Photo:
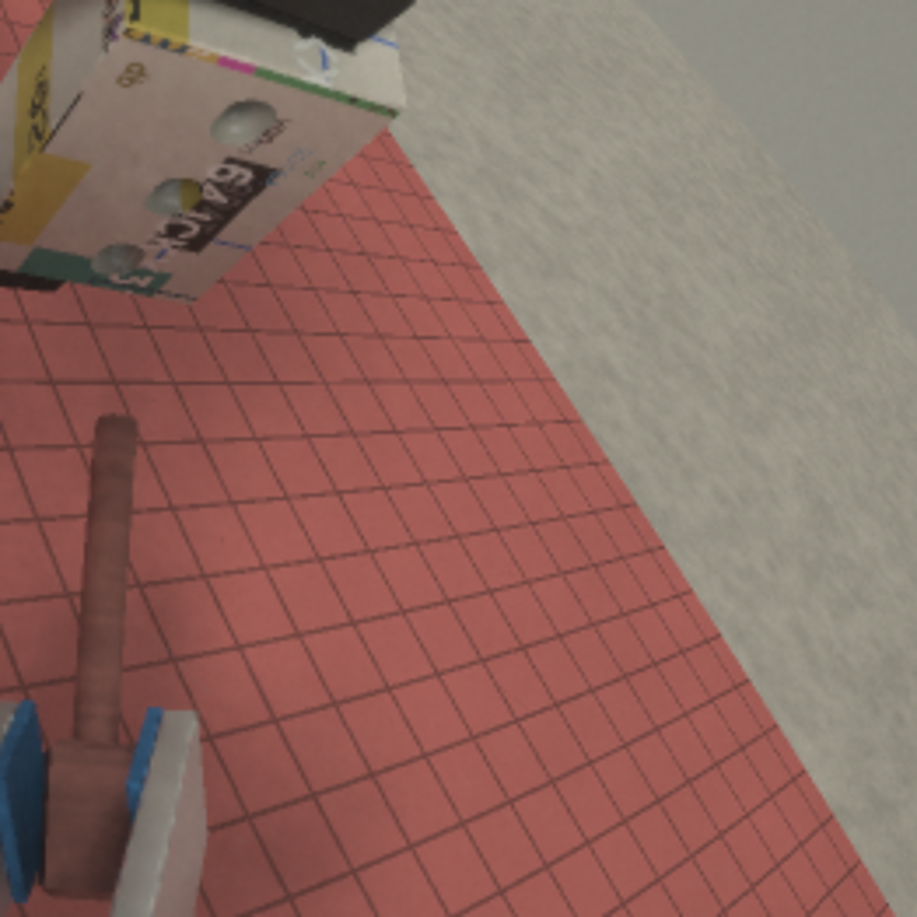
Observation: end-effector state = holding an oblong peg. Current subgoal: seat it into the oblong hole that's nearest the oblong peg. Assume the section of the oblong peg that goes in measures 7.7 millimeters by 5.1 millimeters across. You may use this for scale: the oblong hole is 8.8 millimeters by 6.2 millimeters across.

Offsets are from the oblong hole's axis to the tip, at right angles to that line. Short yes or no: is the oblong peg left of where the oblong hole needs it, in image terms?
Yes
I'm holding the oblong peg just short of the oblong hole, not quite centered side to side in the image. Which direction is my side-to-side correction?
Rightward.
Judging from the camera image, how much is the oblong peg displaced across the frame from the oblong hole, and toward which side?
0.7 mm toward the left
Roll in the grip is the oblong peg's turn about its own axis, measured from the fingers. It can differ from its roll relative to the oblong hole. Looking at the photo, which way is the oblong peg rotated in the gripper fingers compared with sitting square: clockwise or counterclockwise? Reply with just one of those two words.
clockwise
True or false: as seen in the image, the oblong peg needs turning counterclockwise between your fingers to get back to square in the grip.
True
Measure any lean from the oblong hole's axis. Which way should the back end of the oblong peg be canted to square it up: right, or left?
It should be canted right.
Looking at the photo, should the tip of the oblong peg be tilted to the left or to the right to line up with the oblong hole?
To the left.
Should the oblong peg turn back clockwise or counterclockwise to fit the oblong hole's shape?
clockwise
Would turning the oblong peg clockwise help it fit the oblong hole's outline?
Yes.
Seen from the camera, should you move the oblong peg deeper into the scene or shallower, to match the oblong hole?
Shallower
